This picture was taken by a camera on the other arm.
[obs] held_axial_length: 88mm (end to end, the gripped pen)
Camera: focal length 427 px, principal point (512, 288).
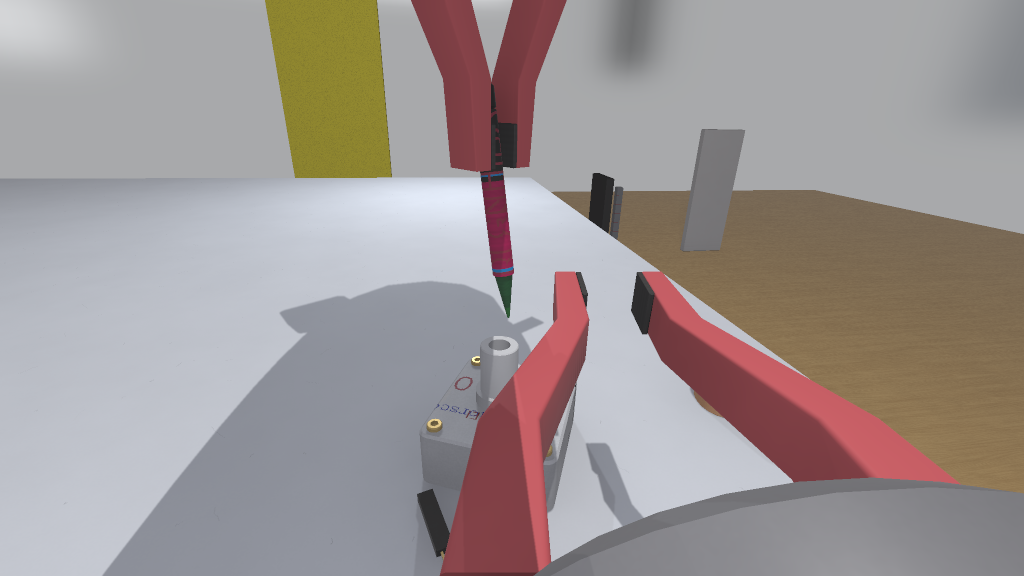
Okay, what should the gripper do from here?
Tilt the gripped pen's top 7° right and 5° to the near side, pivoting on its lower end. Shift the gripped pen 3.6 mm left and 4.5 mm to the near side. Then push it straight in.
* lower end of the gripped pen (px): (508, 317)
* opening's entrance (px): (499, 344)
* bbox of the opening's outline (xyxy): [488, 339, 510, 350]
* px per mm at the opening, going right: 2.5
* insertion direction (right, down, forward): [-0.02, 0.92, 0.38]
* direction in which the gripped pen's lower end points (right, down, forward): [0.11, 0.95, 0.29]
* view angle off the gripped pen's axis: 69°
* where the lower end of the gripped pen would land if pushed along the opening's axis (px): (508, 339)
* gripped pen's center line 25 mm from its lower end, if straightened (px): (509, 259)
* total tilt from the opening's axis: 9°
